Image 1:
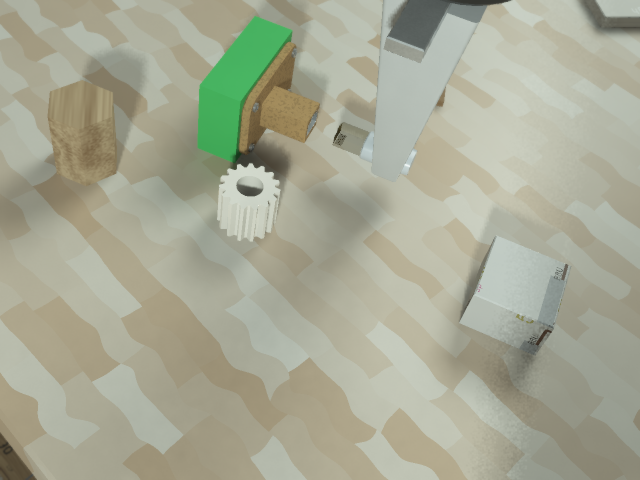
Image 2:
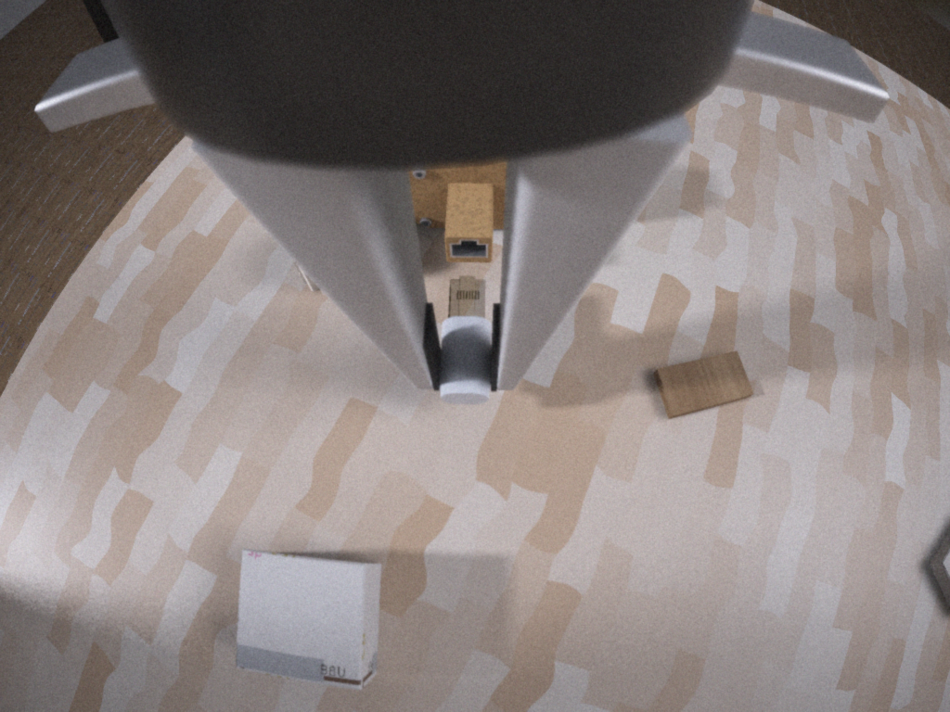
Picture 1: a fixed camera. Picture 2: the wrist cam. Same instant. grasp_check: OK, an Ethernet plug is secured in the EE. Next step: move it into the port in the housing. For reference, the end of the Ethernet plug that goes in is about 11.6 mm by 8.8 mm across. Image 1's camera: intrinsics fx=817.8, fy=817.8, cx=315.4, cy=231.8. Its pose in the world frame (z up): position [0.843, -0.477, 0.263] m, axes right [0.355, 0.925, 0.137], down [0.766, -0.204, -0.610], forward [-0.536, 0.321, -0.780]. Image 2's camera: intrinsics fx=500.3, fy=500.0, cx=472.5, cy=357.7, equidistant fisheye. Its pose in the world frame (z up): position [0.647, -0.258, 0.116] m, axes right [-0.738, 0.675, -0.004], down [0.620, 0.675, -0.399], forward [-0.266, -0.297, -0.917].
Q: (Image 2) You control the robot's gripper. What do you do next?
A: It's lined up and straight, so slide it straight in.
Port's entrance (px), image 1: (312, 123)
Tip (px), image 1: (337, 133)
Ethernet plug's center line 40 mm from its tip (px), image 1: (411, 162)
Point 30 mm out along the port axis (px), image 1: (367, 145)
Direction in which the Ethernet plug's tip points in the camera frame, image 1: [-0.91, -0.38, 0.14]
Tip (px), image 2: (468, 284)
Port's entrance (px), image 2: (469, 250)
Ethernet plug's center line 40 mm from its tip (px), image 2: (464, 398)
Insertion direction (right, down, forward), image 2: [0.02, -0.92, 0.40]
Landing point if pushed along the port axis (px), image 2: (469, 250)
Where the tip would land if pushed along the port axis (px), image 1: (312, 123)
